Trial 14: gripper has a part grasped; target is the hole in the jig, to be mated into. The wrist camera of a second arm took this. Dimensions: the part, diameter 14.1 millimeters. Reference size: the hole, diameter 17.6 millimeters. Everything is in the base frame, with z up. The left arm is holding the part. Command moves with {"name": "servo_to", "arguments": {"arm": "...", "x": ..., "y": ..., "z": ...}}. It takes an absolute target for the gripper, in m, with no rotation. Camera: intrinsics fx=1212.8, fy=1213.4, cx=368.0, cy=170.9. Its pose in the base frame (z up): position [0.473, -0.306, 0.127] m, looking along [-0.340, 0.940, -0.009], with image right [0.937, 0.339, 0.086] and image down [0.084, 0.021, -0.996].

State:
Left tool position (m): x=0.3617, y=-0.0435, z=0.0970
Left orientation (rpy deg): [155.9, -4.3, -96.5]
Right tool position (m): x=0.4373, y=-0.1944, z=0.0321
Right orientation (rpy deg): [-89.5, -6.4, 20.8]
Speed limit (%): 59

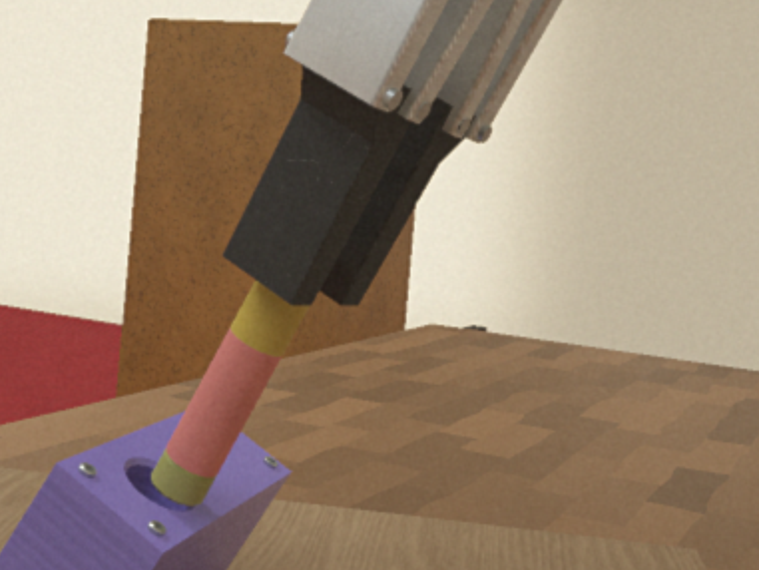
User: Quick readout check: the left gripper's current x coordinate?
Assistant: 0.3617
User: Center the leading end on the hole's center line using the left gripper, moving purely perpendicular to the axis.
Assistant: {"name": "servo_to", "arguments": {"arm": "left", "x": 0.3578, "y": -0.0429, "z": 0.0991}}
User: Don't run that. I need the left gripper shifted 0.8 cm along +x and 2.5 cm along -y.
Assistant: {"name": "servo_to", "arguments": {"arm": "left", "x": 0.3697, "y": -0.0685, "z": 0.0970}}
